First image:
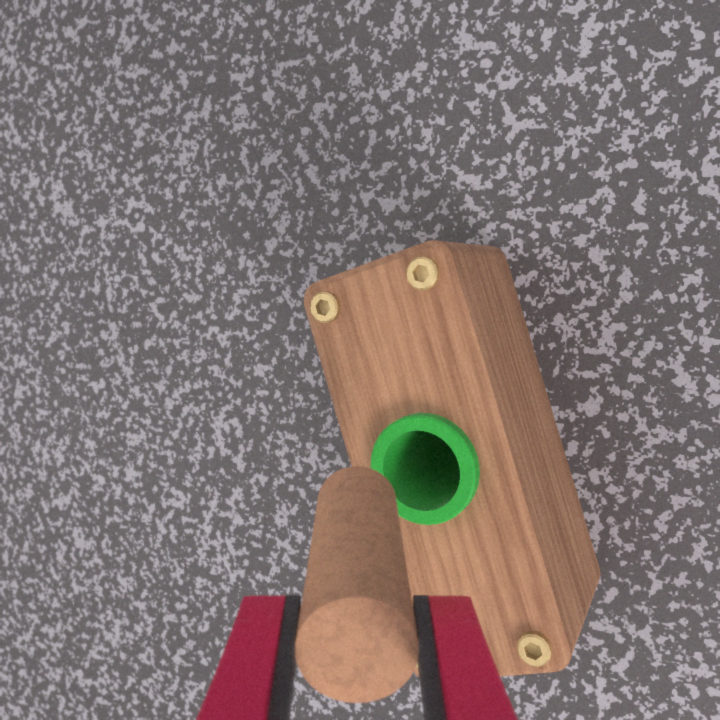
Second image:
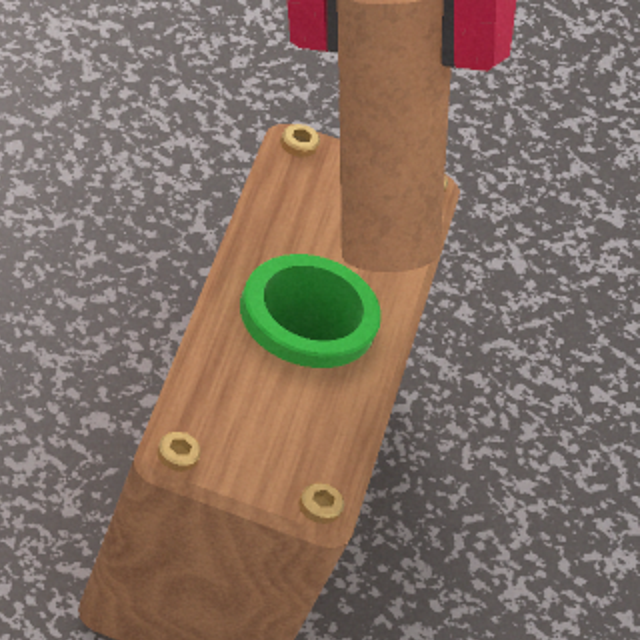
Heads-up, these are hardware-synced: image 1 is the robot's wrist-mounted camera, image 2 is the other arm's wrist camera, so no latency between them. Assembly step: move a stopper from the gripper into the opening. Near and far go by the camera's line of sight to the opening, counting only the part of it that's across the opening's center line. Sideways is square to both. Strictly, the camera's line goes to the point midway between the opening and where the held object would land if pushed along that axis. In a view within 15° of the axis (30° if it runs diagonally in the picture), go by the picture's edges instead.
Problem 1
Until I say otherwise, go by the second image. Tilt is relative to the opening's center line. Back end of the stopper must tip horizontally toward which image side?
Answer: Right

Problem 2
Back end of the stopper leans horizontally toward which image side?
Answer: Left

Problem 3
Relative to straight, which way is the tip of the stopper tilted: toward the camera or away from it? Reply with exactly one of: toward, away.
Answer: toward

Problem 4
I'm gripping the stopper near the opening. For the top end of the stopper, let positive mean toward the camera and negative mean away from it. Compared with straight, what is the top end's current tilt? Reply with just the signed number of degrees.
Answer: -16

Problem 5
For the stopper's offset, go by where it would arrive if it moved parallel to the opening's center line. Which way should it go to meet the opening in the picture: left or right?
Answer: Left
